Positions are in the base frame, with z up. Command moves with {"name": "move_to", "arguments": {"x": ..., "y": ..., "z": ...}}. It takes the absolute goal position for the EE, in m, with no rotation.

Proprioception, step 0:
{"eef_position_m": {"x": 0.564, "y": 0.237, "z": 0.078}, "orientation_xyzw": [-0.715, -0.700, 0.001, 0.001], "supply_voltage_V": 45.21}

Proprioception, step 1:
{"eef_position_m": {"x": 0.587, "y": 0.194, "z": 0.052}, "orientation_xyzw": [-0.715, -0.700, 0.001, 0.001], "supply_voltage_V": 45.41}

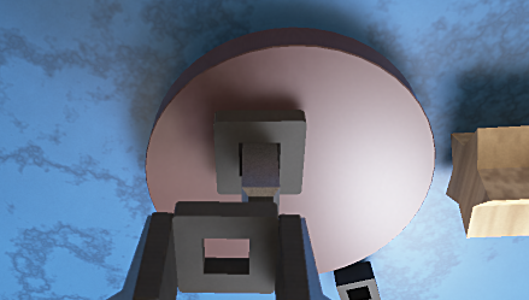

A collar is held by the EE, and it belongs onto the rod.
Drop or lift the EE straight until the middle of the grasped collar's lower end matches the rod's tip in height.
{"name": "move_to", "arguments": {"x": 0.587, "y": 0.194, "z": 0.048}}
